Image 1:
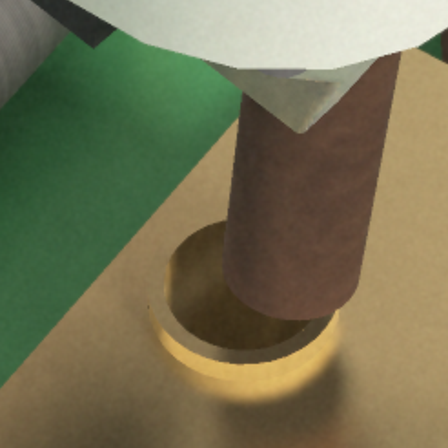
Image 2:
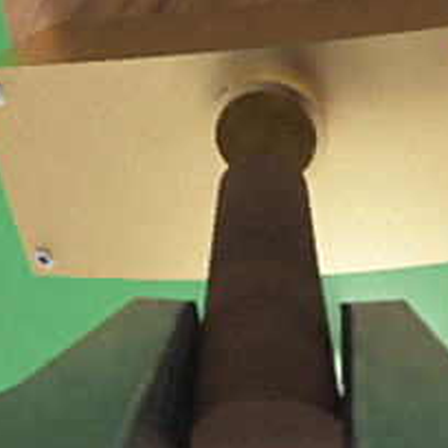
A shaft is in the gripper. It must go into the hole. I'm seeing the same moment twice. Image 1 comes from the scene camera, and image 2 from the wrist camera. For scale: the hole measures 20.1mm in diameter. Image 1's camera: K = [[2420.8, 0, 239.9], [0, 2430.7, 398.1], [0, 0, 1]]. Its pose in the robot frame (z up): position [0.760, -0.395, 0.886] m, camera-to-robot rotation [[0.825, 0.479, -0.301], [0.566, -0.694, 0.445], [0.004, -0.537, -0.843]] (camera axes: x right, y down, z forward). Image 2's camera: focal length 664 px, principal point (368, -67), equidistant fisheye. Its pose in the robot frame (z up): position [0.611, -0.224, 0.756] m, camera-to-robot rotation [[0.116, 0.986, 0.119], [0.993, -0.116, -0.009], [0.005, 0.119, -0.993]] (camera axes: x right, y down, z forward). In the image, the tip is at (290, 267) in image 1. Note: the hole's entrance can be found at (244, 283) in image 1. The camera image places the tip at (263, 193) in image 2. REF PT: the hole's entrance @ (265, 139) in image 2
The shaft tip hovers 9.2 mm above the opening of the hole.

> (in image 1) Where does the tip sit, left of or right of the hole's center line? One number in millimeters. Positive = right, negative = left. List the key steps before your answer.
Tip at (290, 267), hole at (244, 283)
Gap along the axis ≈ 9.2 mm
Pushed straight in, it lands at (289, 311)
Its miss has a component of 45.9 px right
Scale that way ≈ 8.02 px/mm
Offset = 45.9 / 8.02 = 5.7 mm
=> 5.7
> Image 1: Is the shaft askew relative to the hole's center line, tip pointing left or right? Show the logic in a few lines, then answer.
Tip at (290, 267)
20 mm back along its center line: (308, 150)
If it were straight, that would be at (294, 165)
The difference has a component of 14.1 px right
At about 8.75 px/mm, that's 14.1 / 8.75 = 1.6 mm
Its rear end leans asin(1.6 / 20) = 5° that way, so its tip points left
=> left
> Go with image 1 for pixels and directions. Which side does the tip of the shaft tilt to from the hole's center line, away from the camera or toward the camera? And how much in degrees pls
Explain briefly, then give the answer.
Tip at (290, 267)
20 mm back along its center line: (308, 150)
If it were straight, that would be at (294, 165)
The difference has a component of 16.5 px away from the camera
At about 6.93 px/mm, that's 16.5 / 6.93 = 2.4 mm
Its rear end leans asin(2.4 / 20) = 7° that way, so its tip points toward the camera
=> toward, 7°
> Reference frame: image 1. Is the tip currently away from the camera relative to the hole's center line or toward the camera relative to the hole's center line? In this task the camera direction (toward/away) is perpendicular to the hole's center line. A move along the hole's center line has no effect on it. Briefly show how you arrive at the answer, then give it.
Image 1: tip at (290, 267), hole at (244, 283)
Image 2: tip at (263, 193), hole at (265, 139)
Let g be the gap along the axis, d the offset away from image 1's camera, and s the offset to the right in image 1
s ≈ 5.7 mm
In image 1 it looks 1.9 mm out along the axis: 0.58 g + 0.82 d - 0.01 s = 1.9
In image 2 it looks 9.8 mm out along the axis: 0.44 g - 0.78 d + 0.46 s = 9.8
Solving: g = 9.1 mm, d = -4.1 mm
=> toward
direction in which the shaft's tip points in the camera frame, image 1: [-0.09, 0.63, 0.77]
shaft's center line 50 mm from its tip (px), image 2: (267, 382)
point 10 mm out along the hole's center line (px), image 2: (257, 161)
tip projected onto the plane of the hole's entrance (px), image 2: (269, 171)
